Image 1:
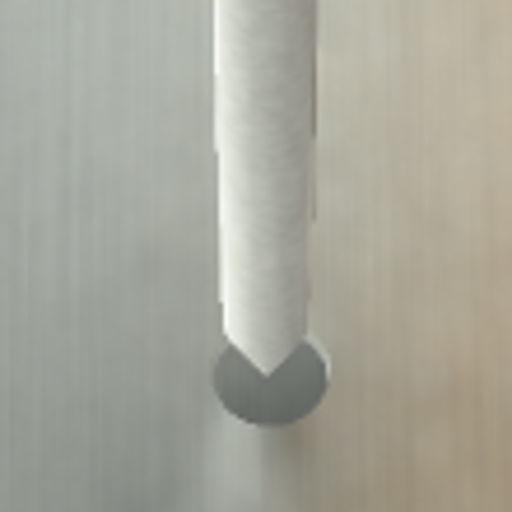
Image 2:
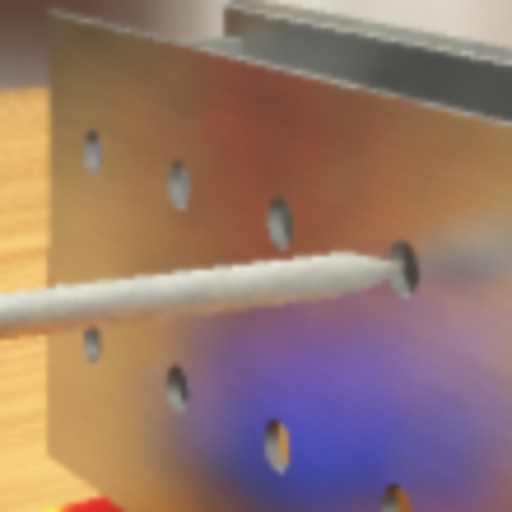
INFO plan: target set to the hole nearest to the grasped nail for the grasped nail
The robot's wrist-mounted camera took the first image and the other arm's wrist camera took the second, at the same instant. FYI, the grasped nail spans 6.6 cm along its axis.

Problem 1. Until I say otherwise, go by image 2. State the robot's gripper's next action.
It's lined up and straight, so guide it straight in.

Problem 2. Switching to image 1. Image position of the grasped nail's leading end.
[266, 368]

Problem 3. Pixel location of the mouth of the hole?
[270, 371]

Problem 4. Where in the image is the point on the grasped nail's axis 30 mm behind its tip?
[266, 26]

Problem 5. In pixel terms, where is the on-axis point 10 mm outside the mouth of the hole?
[269, 274]

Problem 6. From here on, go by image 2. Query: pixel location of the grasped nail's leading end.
[402, 267]

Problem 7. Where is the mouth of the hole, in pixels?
[403, 268]

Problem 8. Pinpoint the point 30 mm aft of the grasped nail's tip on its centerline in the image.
[78, 307]

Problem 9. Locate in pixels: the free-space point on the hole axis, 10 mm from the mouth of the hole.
[301, 280]

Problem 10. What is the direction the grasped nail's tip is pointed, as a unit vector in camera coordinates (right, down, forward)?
[0.84, -0.05, 0.54]

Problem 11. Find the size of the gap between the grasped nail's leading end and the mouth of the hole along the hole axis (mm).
0.2 mm

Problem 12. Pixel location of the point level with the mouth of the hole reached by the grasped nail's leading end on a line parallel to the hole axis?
[403, 267]

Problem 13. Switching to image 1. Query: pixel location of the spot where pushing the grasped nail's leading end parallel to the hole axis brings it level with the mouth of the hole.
[266, 370]
